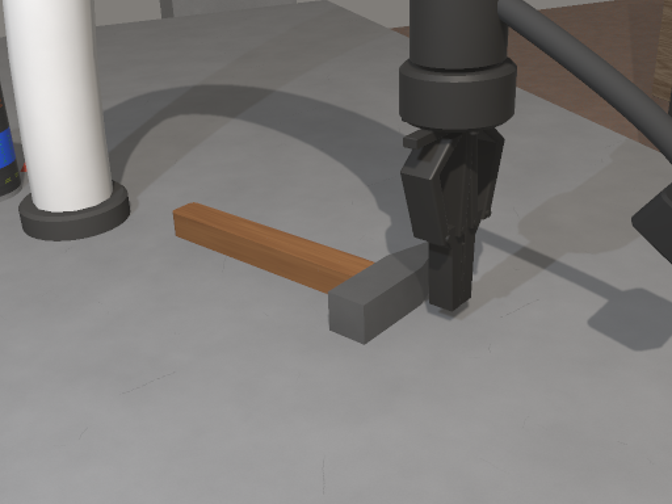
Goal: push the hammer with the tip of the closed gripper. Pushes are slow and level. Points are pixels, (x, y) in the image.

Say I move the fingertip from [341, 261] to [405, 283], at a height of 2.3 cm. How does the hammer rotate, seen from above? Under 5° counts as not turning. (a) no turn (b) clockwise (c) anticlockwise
a
